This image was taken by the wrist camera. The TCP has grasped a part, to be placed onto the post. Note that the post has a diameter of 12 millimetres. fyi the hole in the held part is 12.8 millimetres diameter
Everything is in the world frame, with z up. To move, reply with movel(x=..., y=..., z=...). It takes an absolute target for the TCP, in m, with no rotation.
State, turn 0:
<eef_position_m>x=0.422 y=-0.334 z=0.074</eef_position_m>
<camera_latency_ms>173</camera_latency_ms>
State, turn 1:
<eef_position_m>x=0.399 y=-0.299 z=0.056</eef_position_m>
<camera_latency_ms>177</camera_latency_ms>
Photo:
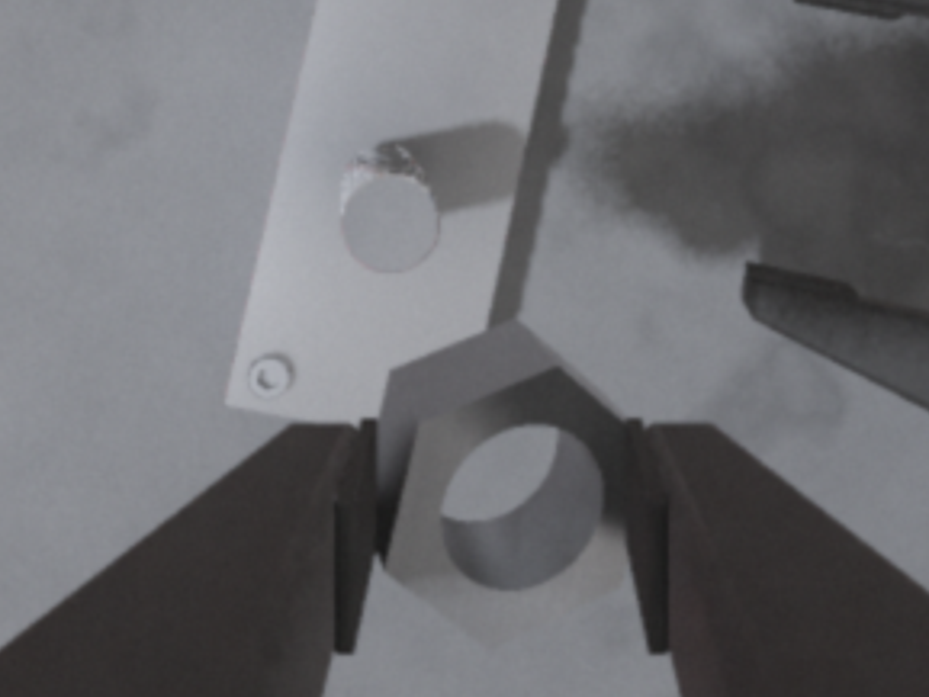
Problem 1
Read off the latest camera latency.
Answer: 177 ms
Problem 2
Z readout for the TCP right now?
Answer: 0.056 m
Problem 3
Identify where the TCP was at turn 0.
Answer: x=0.422 y=-0.334 z=0.074
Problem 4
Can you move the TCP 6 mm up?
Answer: movel(x=0.399, y=-0.299, z=0.062)
